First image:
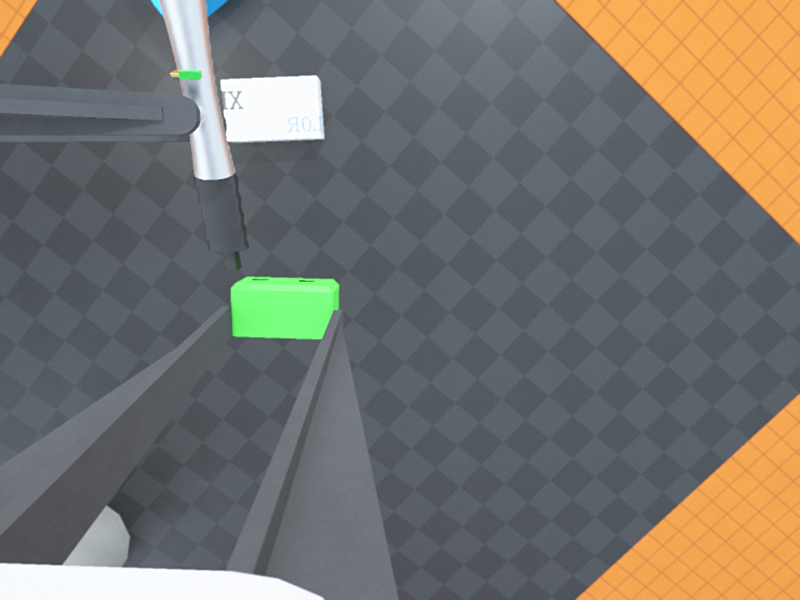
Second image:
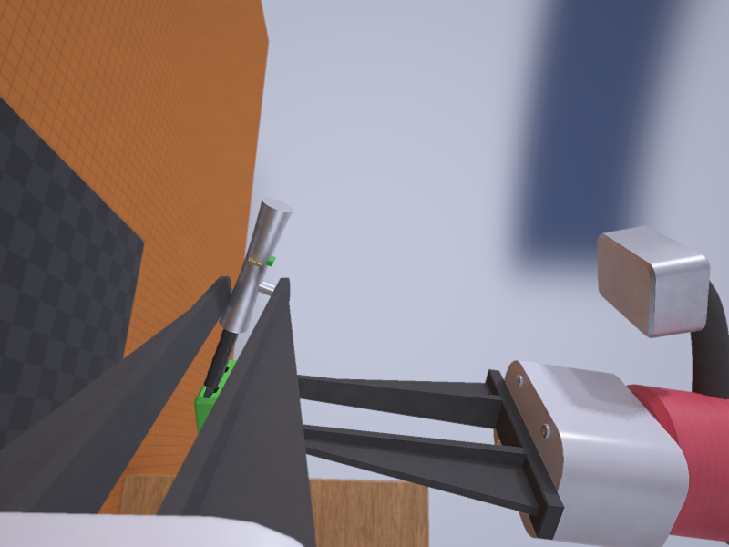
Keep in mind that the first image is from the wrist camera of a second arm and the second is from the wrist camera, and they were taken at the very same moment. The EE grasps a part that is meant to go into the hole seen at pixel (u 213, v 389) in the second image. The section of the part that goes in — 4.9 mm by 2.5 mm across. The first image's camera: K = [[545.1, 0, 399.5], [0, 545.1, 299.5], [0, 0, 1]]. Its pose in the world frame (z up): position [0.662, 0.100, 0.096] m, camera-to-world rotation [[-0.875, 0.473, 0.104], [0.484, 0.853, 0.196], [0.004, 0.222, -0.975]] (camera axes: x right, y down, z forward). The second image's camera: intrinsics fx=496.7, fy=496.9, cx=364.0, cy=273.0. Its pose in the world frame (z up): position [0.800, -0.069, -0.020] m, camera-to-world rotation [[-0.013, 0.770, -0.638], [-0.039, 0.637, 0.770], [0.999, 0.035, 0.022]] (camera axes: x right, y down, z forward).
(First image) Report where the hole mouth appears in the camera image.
(260, 279)

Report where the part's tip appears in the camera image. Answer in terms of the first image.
(232, 269)

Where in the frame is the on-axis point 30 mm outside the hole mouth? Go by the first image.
(257, 181)

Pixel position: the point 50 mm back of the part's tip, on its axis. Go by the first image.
(201, 102)

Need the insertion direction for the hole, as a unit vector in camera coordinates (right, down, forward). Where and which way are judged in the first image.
[-0.03, 0.98, 0.20]

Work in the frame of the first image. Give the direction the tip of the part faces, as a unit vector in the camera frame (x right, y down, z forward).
[-0.01, 0.83, 0.55]

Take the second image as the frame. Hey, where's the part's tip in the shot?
(208, 395)

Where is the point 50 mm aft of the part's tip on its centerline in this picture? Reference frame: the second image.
(251, 276)

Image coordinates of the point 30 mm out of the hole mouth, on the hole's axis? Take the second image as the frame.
(206, 317)

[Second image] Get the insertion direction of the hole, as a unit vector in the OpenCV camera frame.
[-0.02, 0.94, 0.34]

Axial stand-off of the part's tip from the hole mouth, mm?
3 mm

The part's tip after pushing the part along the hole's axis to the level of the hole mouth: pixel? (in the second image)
(208, 402)

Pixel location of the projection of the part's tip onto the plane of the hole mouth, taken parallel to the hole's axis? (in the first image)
(233, 279)

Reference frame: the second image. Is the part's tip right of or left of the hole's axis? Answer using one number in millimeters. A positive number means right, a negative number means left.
-2

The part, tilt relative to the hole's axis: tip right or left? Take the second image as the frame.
left

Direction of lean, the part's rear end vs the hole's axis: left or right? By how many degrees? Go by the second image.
right, 20.2°

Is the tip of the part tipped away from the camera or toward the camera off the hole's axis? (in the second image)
away

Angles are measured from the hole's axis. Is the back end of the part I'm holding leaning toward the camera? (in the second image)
Yes.

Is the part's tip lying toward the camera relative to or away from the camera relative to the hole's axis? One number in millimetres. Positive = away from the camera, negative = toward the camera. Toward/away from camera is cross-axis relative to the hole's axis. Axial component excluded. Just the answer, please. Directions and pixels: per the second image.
-8
